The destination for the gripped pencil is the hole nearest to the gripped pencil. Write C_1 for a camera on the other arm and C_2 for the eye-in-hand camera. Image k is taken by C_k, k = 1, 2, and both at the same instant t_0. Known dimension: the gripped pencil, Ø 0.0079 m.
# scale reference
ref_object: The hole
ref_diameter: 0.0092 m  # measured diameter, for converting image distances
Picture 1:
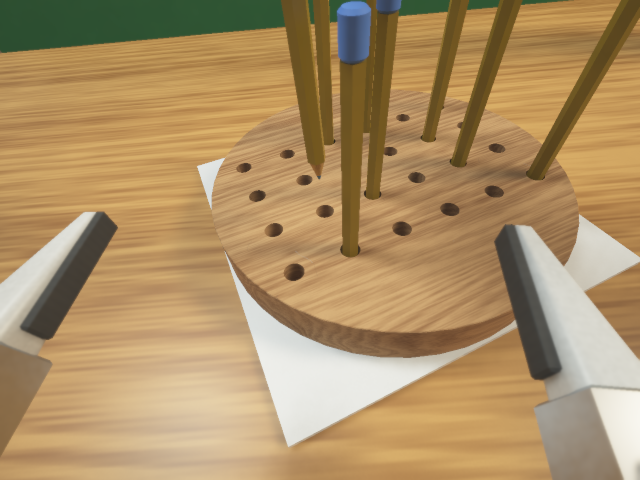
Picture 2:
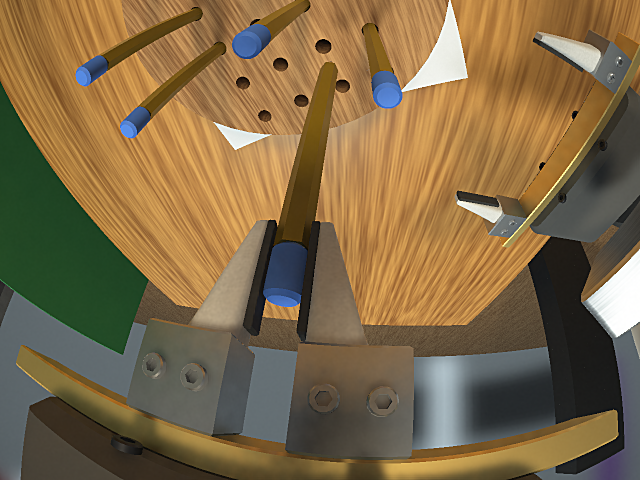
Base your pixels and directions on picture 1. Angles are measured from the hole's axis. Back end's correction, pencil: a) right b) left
a
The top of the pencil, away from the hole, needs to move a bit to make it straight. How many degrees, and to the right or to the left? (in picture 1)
2.5° to the right
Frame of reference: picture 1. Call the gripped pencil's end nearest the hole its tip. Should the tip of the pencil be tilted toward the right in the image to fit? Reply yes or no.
no
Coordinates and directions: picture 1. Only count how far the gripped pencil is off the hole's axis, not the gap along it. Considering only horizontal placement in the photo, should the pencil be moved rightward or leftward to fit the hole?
It should be moved rightward.
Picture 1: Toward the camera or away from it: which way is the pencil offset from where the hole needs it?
Toward
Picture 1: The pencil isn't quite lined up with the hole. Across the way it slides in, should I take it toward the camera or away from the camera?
away
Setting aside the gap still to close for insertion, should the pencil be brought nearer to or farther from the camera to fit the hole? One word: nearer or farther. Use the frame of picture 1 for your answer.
farther
